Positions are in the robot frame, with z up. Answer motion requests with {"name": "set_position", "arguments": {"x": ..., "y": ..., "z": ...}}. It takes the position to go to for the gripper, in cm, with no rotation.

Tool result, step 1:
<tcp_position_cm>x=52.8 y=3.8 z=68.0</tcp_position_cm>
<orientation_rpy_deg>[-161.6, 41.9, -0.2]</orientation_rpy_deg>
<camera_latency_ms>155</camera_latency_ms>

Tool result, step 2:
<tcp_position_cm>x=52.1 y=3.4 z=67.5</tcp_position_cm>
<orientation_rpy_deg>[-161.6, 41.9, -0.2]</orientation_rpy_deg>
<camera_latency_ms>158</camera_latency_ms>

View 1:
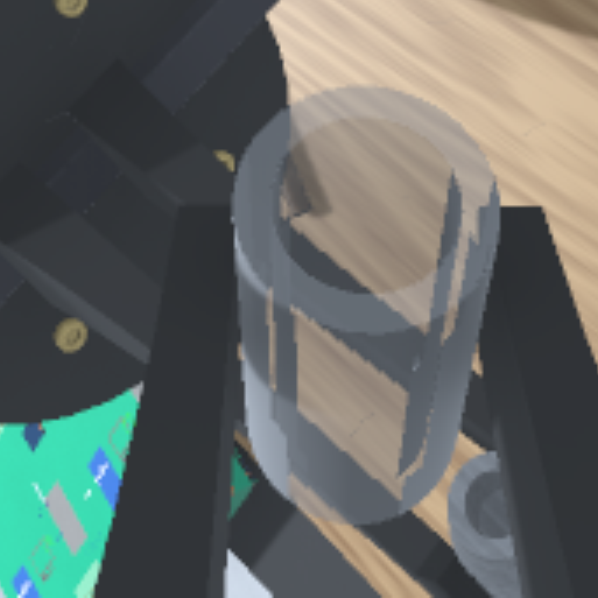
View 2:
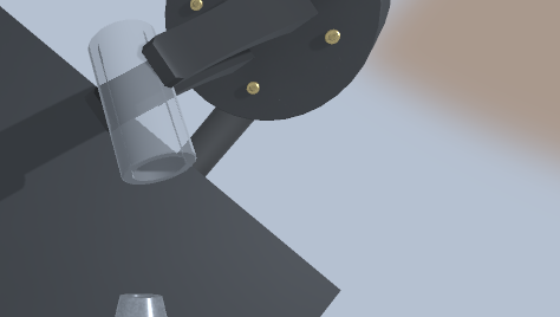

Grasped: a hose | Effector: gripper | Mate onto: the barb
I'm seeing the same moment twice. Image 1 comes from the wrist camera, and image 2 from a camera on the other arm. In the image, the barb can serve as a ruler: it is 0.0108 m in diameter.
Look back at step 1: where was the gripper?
x=52.8 y=3.8 z=68.0
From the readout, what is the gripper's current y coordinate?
3.4 cm
